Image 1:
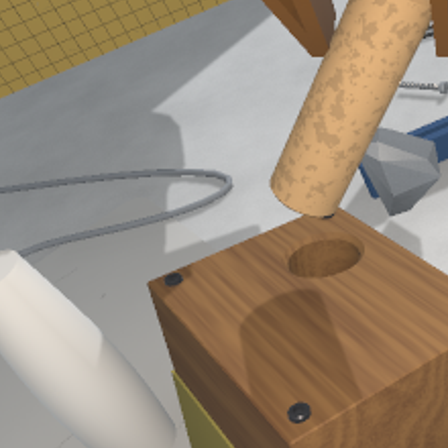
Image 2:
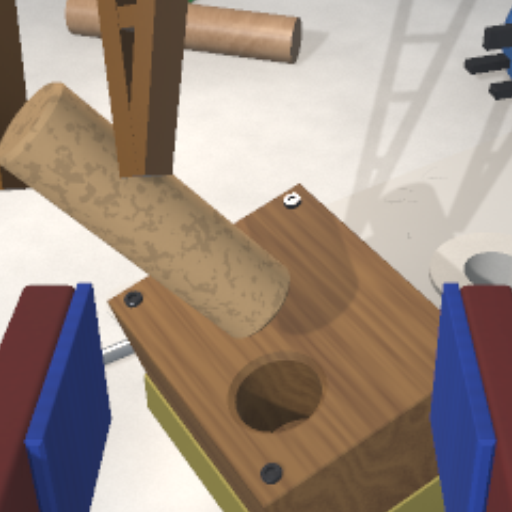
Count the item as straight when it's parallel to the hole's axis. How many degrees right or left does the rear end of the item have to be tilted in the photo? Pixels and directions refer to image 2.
28° right.
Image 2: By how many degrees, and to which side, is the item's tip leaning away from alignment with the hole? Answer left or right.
28 degrees, right
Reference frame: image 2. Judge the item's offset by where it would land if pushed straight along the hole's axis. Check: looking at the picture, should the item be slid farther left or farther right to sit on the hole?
Farther left
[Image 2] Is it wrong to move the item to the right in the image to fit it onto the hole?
Yes
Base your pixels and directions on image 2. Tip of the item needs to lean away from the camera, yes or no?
Yes
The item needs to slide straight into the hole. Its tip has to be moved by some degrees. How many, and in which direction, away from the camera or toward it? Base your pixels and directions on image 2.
14 degrees, away from the camera.
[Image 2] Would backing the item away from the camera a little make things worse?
Yes
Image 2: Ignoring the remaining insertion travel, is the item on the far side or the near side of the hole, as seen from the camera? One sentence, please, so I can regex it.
It is on the far side.
